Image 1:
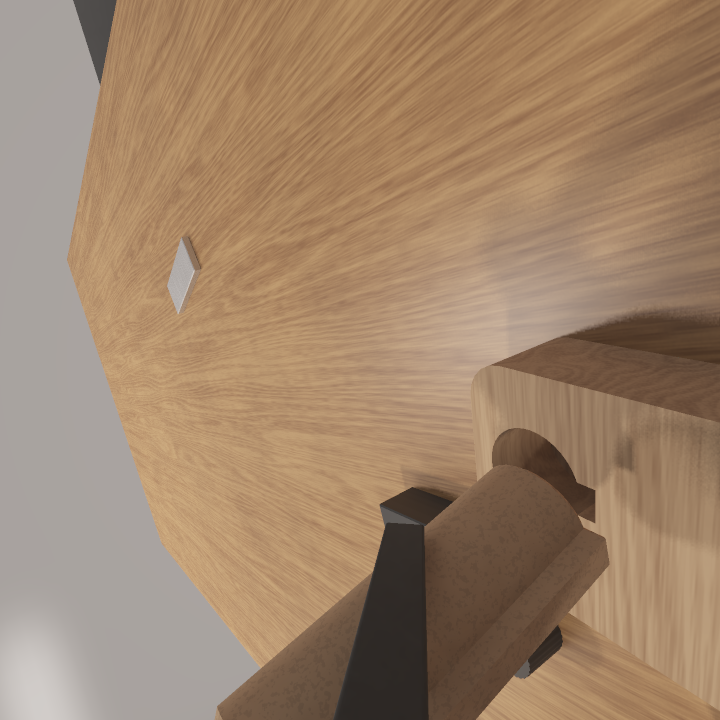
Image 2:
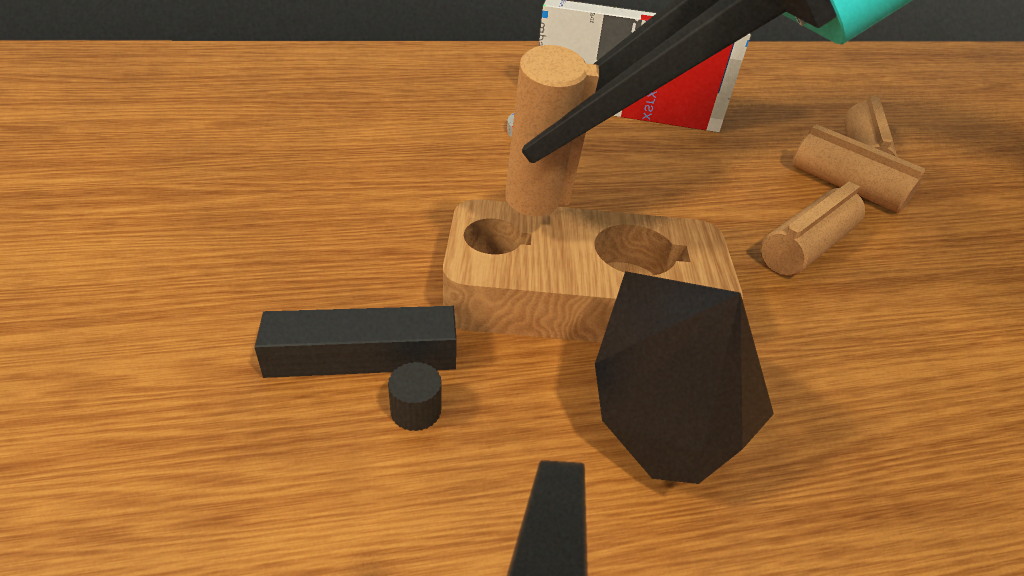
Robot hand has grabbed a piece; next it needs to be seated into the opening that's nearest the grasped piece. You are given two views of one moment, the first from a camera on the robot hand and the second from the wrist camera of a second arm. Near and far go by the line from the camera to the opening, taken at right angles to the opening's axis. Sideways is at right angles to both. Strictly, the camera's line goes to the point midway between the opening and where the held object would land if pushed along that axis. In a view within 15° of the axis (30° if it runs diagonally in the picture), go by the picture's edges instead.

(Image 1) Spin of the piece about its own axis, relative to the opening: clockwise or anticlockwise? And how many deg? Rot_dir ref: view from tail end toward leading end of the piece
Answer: 0 degrees
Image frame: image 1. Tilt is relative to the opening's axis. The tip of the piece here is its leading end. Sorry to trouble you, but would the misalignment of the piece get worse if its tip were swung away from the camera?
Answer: No
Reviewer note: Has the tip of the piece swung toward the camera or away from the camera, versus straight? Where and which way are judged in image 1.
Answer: The tip has swung 7° toward the camera.
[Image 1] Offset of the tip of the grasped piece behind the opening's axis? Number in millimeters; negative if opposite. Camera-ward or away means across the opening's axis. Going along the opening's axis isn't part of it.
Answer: -16.8
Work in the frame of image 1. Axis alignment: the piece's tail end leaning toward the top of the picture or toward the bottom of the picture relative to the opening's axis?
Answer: down
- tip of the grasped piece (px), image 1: (536, 512)
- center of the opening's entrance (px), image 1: (532, 478)
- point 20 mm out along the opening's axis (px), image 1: (477, 511)
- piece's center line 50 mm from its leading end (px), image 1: (358, 686)
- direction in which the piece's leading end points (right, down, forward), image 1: [0.76, -0.47, 0.45]
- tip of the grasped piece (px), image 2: (532, 197)
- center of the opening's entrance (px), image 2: (493, 235)
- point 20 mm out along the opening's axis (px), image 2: (495, 200)
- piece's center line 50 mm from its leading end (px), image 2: (547, 108)
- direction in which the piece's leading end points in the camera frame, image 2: [-0.09, 0.59, 0.80]
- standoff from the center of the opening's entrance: 18.5 mm
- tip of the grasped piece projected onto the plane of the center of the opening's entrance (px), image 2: (528, 230)
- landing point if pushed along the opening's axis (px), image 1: (589, 478)
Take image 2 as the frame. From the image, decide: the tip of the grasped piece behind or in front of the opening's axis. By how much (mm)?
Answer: behind, 7.2 mm
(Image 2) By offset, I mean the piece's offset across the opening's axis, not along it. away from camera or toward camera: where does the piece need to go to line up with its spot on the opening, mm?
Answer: toward camera, 7.2 mm
